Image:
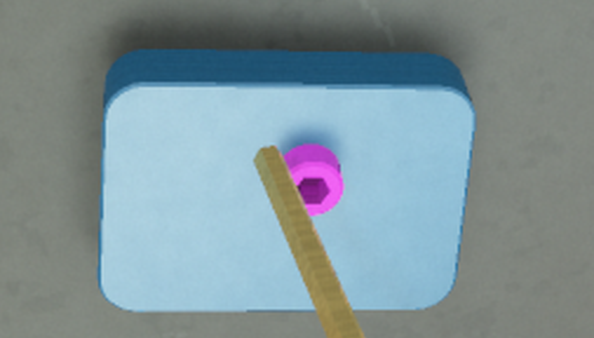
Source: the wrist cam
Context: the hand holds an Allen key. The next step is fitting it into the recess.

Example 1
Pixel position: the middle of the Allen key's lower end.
(267, 156)
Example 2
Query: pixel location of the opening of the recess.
(312, 190)
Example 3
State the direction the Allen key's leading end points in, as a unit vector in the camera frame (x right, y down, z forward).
[-0.28, -0.36, 0.89]
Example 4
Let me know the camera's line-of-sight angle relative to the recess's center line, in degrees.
34
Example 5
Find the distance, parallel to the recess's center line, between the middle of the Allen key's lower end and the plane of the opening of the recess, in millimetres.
5.8 mm
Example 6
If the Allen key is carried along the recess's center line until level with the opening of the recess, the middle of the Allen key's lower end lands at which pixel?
(263, 127)
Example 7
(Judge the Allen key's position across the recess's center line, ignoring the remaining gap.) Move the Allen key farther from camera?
Yes
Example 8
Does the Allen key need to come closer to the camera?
No.
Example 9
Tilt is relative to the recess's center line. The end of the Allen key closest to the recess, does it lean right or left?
It leans left.
